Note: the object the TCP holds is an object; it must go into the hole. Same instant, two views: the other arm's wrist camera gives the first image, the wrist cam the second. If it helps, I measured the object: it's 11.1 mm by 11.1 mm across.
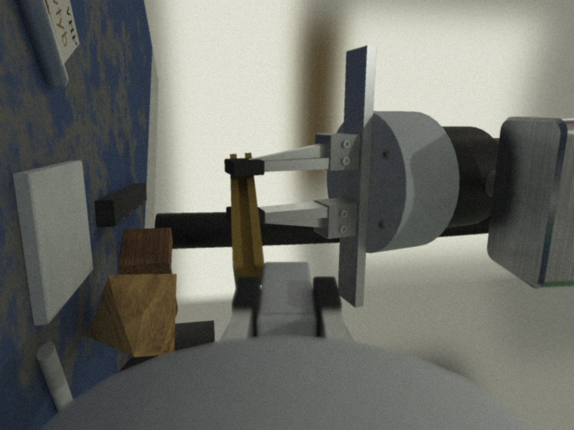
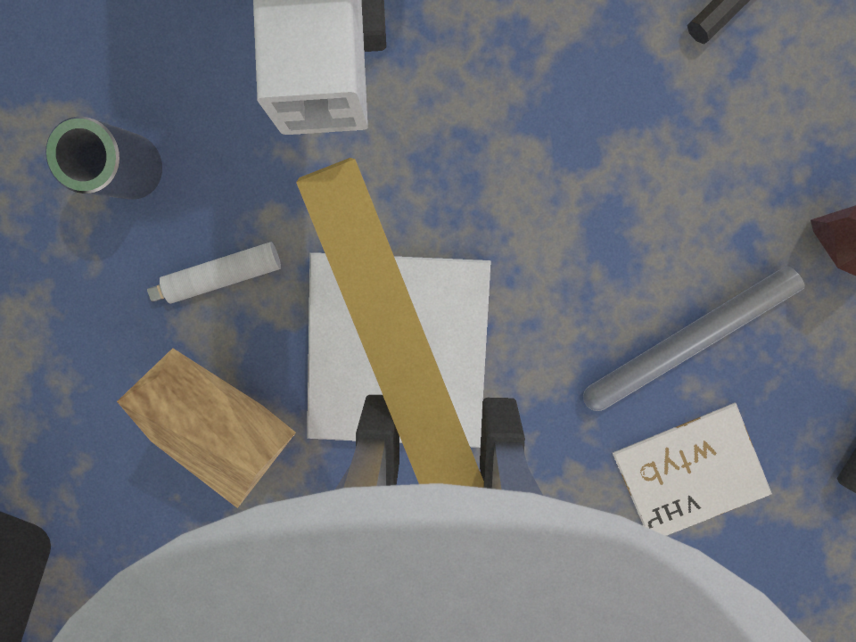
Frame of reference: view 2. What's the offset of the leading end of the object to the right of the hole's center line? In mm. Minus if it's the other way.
1.5
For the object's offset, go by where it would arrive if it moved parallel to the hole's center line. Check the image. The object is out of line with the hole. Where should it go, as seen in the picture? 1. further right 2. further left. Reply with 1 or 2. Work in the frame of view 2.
2
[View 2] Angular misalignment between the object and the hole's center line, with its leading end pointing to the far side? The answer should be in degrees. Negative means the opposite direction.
-4.1
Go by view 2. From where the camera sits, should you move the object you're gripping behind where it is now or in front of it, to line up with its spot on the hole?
In front
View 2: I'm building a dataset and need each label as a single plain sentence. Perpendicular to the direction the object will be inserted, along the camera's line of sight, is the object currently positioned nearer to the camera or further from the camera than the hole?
It is positioned further from the camera.
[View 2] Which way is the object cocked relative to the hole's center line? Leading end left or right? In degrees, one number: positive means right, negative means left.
-19.4
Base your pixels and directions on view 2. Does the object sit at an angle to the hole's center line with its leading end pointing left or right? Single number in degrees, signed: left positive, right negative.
19.4
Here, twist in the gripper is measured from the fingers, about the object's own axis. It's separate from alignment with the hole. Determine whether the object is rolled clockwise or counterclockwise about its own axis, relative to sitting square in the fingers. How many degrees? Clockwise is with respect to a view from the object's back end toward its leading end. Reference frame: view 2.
clockwise, 4.0 degrees
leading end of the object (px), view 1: (249, 277)
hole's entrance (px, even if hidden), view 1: (286, 282)
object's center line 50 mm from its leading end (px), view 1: (244, 198)
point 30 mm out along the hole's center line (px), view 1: (286, 247)
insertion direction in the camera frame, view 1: [0.00, 0.31, -0.95]
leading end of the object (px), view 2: (328, 172)
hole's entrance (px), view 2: (316, 115)
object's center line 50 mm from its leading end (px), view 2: (428, 421)
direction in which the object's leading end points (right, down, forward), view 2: [-0.37, -0.93, -0.07]
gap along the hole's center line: 5.4 mm
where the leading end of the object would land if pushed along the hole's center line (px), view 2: (326, 143)
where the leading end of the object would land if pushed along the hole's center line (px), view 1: (248, 284)
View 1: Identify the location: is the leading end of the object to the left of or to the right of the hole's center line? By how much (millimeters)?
left, 13.0 mm
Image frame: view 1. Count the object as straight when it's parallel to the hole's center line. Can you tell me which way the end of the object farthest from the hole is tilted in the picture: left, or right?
Left
